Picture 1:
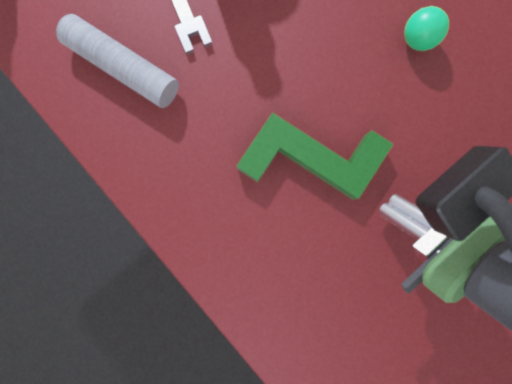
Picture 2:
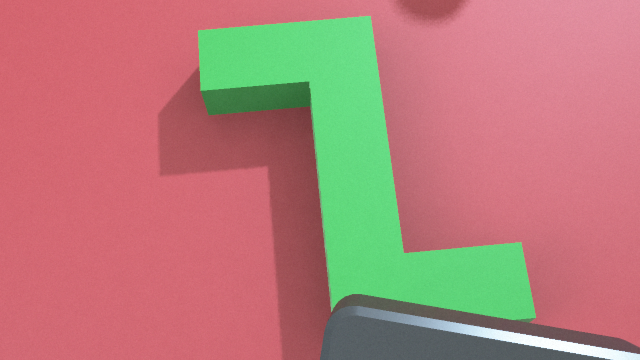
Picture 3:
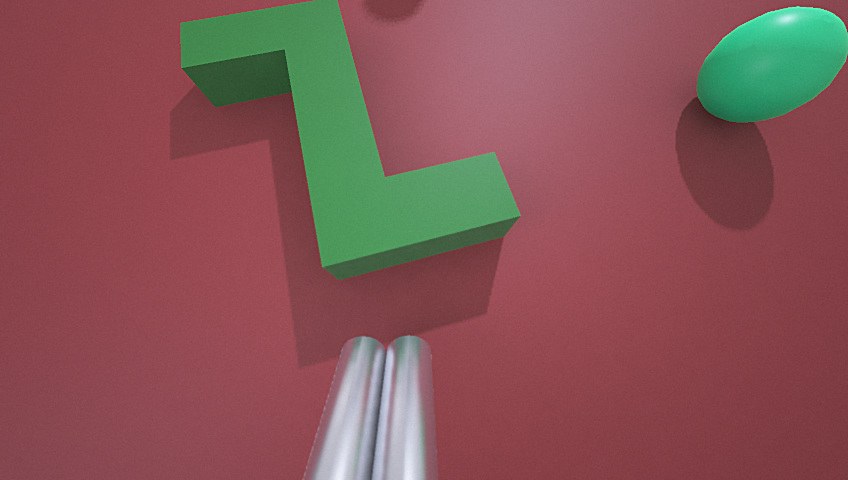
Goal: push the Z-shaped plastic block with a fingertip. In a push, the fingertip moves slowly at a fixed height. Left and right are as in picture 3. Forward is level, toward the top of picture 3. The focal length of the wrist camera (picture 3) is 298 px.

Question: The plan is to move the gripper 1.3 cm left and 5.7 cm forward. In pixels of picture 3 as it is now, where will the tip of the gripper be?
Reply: [359, 192]

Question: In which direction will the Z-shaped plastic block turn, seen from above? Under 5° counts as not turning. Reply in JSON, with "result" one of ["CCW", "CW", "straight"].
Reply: {"result": "straight"}

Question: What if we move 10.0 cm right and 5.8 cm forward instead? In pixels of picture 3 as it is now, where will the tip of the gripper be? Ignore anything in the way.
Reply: [655, 191]

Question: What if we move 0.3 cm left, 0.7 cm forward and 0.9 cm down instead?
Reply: [383, 330]
